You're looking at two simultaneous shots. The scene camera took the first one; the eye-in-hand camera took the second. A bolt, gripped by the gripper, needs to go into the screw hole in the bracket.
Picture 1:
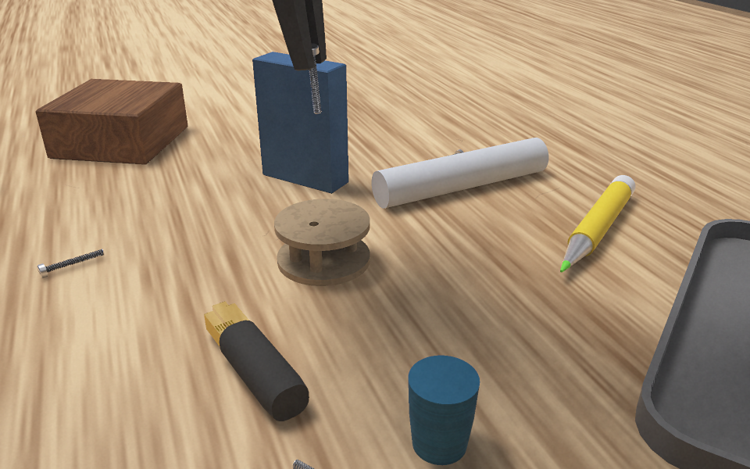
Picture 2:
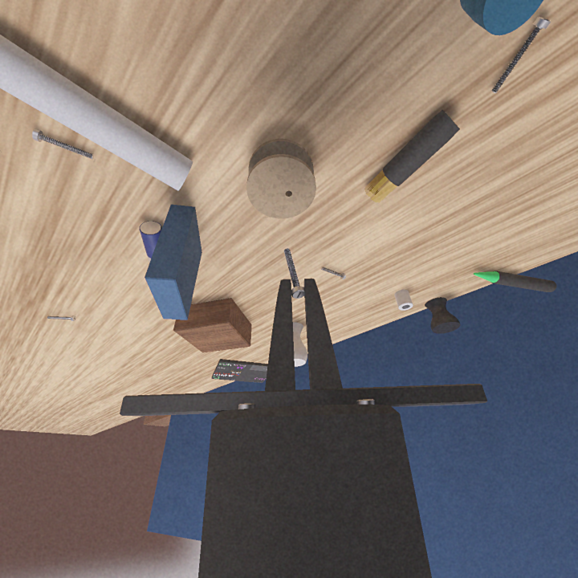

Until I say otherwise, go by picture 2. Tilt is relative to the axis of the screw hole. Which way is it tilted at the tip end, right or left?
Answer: left
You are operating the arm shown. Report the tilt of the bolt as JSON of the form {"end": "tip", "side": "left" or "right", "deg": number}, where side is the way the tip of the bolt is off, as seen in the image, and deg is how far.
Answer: {"end": "tip", "side": "left", "deg": 9}
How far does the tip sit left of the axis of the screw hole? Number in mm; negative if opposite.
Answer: 2.2
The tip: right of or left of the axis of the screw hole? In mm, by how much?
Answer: Left, 2.2 mm
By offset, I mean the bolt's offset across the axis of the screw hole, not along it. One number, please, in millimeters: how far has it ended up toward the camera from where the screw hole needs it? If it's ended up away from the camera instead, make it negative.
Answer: +2.8 mm
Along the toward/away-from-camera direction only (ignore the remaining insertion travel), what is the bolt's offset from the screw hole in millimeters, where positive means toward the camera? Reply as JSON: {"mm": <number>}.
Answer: {"mm": 2.8}
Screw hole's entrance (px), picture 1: (313, 223)
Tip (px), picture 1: (317, 112)
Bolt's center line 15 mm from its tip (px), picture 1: (313, 74)
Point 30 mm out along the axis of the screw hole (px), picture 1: (310, 155)
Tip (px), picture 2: (286, 250)
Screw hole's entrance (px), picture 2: (288, 193)
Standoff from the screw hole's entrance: 47.0 mm
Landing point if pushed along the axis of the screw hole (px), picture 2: (284, 189)
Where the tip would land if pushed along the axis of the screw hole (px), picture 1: (322, 222)
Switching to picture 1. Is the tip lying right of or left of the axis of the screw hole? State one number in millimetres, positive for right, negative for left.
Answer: 3.5
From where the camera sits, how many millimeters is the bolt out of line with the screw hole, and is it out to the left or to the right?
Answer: 3.5 mm, to the right
